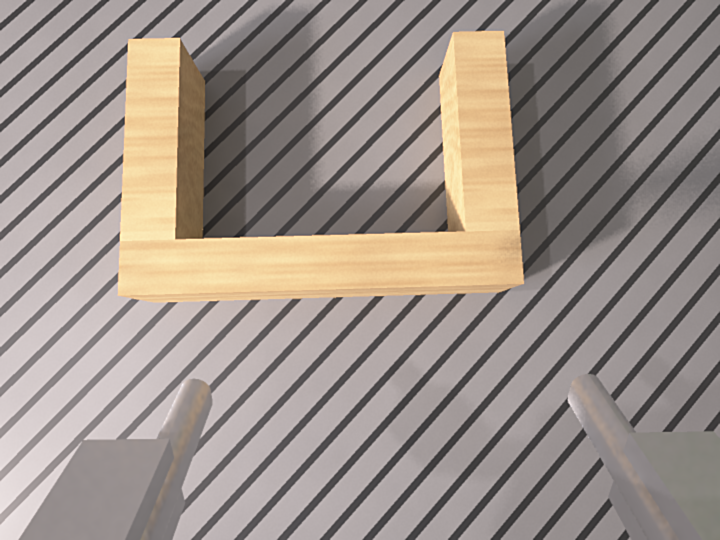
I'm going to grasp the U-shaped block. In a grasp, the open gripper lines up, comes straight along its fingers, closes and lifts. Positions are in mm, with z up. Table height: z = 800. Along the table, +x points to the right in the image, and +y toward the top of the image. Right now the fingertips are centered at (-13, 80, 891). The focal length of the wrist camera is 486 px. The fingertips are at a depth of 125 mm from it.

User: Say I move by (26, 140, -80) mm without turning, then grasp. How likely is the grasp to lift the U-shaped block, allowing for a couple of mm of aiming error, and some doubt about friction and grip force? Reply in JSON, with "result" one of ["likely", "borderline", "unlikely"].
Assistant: {"result": "likely"}

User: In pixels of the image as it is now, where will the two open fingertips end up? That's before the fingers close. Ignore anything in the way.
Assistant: (333, 64) and (531, 63)

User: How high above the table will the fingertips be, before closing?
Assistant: 11 mm
